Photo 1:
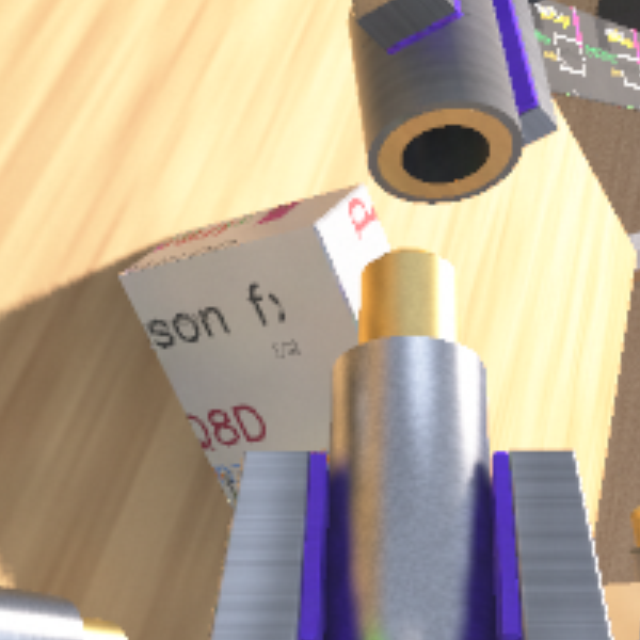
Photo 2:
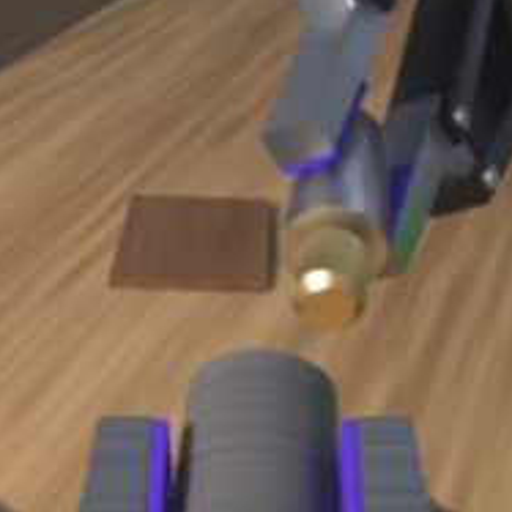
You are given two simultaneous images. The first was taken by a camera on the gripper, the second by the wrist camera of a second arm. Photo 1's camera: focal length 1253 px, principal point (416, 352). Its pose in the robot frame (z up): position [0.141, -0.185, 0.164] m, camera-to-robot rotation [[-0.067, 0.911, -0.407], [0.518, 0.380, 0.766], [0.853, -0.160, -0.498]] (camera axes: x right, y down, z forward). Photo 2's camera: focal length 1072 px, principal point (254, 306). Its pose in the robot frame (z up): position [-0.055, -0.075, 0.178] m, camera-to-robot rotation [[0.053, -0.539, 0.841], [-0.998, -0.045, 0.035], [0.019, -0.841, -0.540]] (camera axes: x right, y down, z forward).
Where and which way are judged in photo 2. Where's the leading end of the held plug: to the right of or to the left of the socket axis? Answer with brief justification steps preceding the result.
Tip at (328, 308), socket at (261, 400)
Gap along the axis ≈ 20.2 mm
Pushed straight in, it lands at (326, 418)
Its miss has a component of 65.7 px to the right
Scale that way ≈ 7.69 px/mm
Offset = 65.7 / 7.69 = 8.5 mm
Answer: Right

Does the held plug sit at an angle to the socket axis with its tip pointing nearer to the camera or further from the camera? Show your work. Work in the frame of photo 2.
Tip at (328, 308)
30 mm back along its center line: (338, 193)
If it were straight, that would be at (329, 177)
The difference has a component of 15.3 px further from the camera
At about 4.74 px/mm, that's 15.3 / 4.74 = 3.2 mm
Its tail end leans asin(3.2 / 30) = 6° that way, so its tip points nearer to the camera
Answer: Nearer

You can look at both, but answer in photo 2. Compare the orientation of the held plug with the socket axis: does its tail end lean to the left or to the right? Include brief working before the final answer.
Tip at (328, 308)
30 mm back along its center line: (338, 193)
If it were straight, that would be at (329, 177)
The difference has a component of 10.0 px to the right
At about 6.09 px/mm, that's 10.0 / 6.09 = 1.6 mm
Its tail end leans asin(1.6 / 30) = 3° that way, so its tip points to the left
Answer: Right

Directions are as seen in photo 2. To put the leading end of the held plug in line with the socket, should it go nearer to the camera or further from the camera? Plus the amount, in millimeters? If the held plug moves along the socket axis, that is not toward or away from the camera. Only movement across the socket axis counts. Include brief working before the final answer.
Photo 2: tip at (328, 308), socket at (261, 400)
Photo 1: tip at (408, 267), socket at (445, 155)
Let g be the gap along the axis, d the offset away from photo 2's camera, and s the offset to the right in photo 2
s ≈ 8.5 mm
In photo 2 it looks 13.8 mm out along the axis: 0.77 g - 0.63 d + 0.03 s = 13.8
In photo 1 it looks -6.4 mm across the axis (right is positive): -0.92 d - 0.39 s = -6.4
Solving: g = 20.3 mm, d = 3.4 mm
Answer: 3.4 mm nearer
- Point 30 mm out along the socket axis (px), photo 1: (482, 359)
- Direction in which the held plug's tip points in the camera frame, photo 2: [-0.11, 0.63, -0.77]
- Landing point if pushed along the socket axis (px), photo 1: (387, 130)

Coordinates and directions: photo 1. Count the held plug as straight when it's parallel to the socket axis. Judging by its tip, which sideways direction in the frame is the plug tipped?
Right

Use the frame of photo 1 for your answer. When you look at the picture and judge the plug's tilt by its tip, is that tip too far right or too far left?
The tip is too far right.
